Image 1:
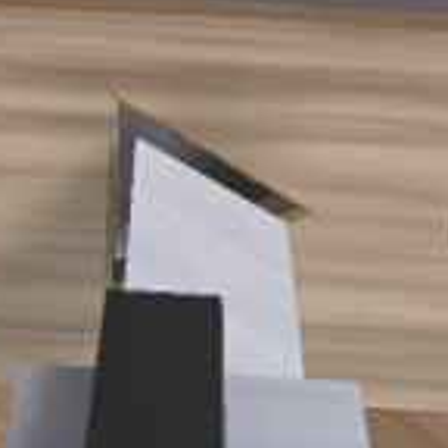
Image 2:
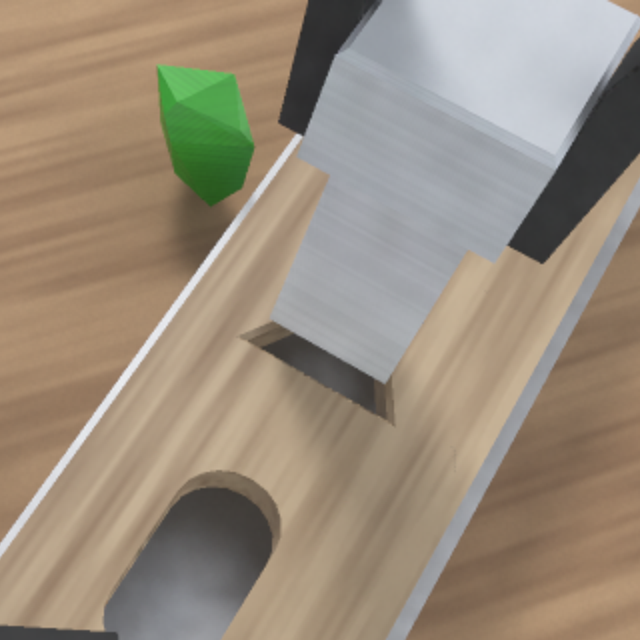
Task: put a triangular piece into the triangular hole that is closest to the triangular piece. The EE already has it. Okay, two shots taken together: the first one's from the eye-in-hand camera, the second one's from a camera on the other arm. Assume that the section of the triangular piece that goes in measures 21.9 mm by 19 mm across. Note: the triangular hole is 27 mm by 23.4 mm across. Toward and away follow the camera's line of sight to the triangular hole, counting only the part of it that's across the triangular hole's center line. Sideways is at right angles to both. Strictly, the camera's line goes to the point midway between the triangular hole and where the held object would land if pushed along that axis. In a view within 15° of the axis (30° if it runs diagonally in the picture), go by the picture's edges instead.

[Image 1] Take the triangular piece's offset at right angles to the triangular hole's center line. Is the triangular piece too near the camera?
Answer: Yes
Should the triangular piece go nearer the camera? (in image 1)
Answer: No
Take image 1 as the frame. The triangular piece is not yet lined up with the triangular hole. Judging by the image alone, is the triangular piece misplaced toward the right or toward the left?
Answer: Toward the right
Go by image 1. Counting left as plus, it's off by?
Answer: -1.0 mm
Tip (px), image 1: [184, 215]
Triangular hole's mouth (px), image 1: [176, 204]
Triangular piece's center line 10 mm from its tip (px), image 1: [183, 263]
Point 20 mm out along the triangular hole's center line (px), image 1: [172, 301]
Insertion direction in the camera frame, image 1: [0.04, -0.41, 0.91]
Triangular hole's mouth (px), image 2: [338, 344]
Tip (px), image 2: [342, 326]
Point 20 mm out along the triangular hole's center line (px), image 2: [373, 277]
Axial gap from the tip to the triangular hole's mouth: 3.8 mm
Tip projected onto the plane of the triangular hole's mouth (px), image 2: [336, 337]
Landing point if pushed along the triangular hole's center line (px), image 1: [184, 198]
